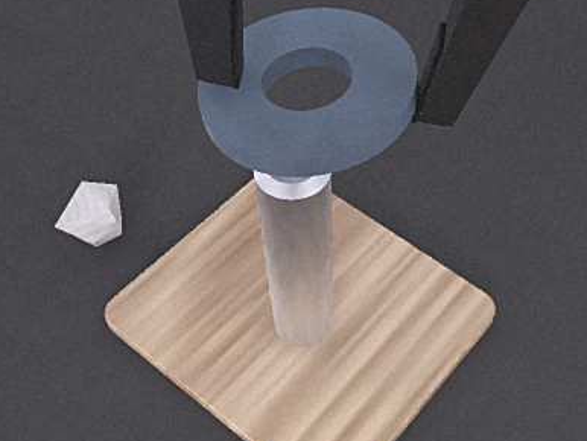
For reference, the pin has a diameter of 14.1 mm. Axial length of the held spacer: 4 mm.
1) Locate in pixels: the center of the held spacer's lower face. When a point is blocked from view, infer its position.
(310, 96)
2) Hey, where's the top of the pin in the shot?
(291, 162)
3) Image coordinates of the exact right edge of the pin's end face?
(319, 160)
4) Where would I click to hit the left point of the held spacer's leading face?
(203, 110)
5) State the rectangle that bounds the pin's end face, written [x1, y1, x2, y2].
[263, 141, 319, 183]
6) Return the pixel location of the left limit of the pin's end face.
(263, 163)
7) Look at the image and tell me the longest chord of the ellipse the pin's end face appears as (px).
56 px
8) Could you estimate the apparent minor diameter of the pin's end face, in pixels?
42 px
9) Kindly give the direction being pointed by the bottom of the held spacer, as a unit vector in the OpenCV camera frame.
[0.08, 0.57, 0.82]
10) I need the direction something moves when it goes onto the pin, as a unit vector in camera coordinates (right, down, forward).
[-0.03, 0.56, 0.83]
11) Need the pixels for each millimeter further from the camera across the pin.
4.2
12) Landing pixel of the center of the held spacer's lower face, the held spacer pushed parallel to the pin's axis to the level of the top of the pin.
(312, 149)
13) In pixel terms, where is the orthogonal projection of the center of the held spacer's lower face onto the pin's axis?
(287, 109)
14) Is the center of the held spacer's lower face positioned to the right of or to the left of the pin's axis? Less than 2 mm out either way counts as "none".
Right
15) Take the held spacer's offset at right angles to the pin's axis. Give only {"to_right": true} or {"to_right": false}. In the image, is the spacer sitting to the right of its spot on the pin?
{"to_right": true}
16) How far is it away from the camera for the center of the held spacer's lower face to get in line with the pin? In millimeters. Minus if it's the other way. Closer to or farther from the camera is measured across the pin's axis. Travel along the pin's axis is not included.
-2.7
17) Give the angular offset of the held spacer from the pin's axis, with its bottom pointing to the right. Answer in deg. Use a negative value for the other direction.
6.5
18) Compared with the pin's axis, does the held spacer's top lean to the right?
No
